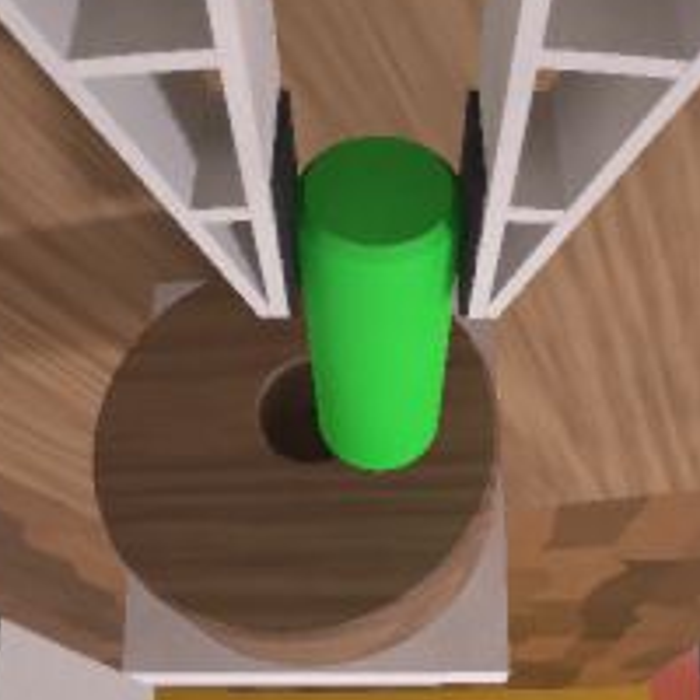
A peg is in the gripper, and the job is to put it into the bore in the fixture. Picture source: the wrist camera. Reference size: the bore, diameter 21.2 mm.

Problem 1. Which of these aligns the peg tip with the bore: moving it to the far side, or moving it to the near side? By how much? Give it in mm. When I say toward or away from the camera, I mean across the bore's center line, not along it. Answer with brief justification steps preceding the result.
Tip at (378, 419), bore at (313, 407)
Gap along the axis ≈ 8.4 mm
Pushed straight in, it lands at (382, 438)
Its miss has a component of 47.4 px to the near side
Scale that way ≈ 4.96 px/mm
Offset = 47.4 / 4.96 = 9.6 mm
=> far side, 9.6 mm
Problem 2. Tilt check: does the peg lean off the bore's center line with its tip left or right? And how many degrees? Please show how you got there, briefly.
Tip at (378, 419)
50 mm back along its center line: (378, 243)
If it were straight, that would be at (346, 263)
The difference has a component of 36.9 px right
At about 7.88 px/mm, that's 36.9 / 7.88 = 4.7 mm
Its back end leans asin(4.7 / 50) = 5° that way, so its tip points left
=> left, 5°
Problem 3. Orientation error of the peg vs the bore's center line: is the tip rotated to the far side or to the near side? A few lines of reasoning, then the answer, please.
If it were straight, the peg would be seen about 24° from end-on
It's seen about 27° from end-on
Its back end leans 27 - 24 = 3° to the far side, so its tip points to the near side
=> near side
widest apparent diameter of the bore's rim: 113 px
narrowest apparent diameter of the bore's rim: 101 px
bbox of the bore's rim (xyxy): [258, 357, 370, 460]
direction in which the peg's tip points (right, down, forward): [0.01, 0.34, 0.94]
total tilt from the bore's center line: 6°
